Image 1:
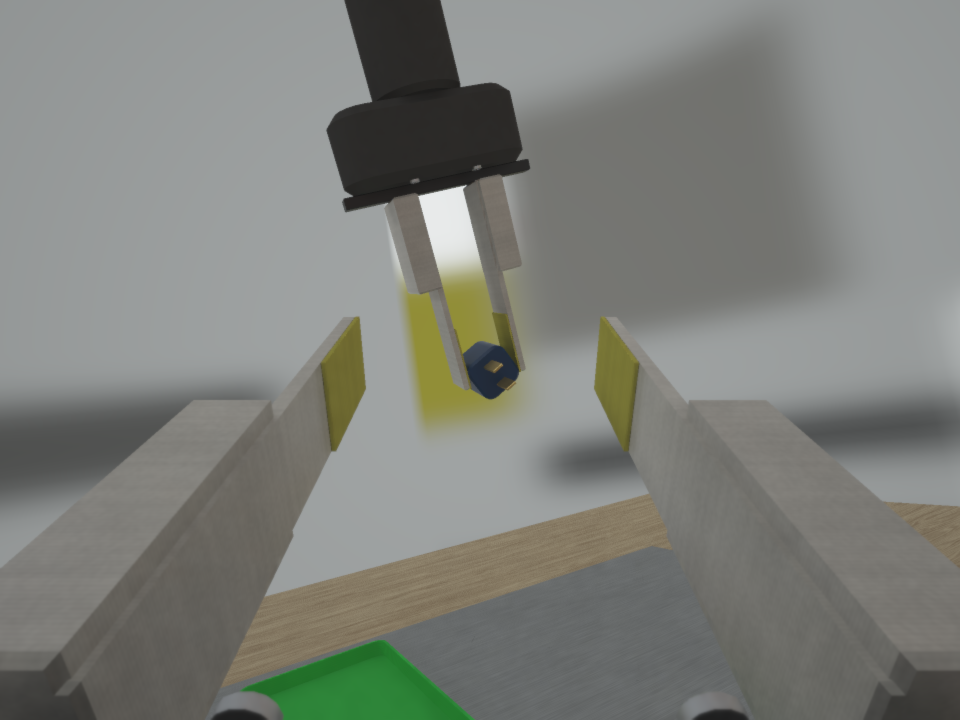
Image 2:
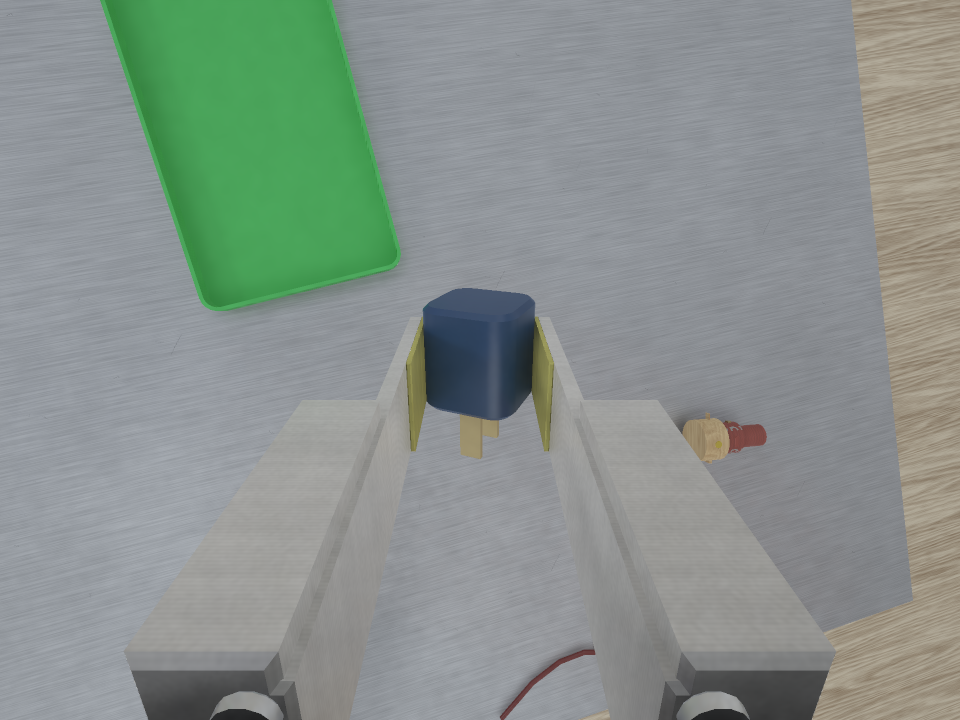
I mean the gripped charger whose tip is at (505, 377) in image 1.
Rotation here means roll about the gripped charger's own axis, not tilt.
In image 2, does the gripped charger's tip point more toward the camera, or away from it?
Away
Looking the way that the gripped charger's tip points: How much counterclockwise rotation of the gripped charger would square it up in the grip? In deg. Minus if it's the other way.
23
